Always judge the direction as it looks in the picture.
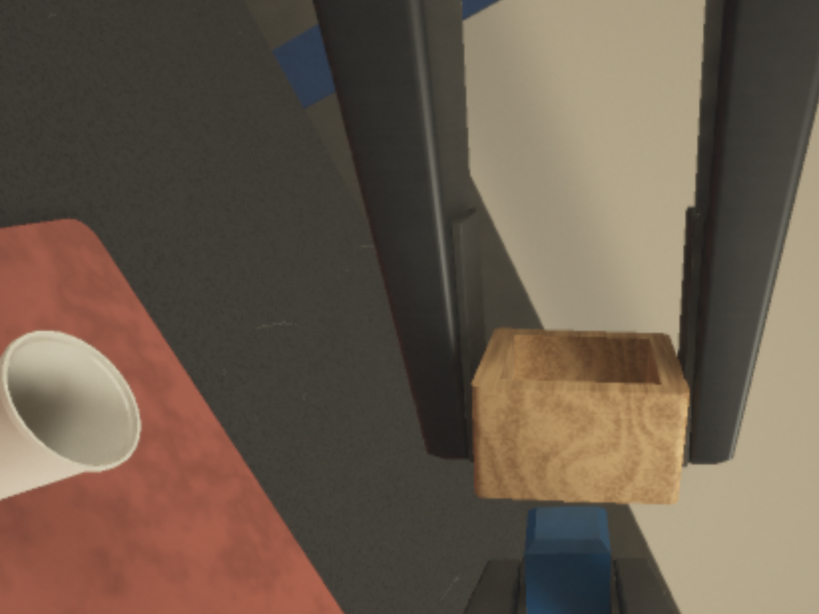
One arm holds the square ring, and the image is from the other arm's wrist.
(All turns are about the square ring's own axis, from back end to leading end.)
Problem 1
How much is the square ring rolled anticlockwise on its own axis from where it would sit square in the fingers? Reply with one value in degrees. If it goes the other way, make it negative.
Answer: +2
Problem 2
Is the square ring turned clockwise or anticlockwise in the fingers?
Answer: Anticlockwise
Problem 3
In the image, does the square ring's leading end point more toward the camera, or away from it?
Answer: Away
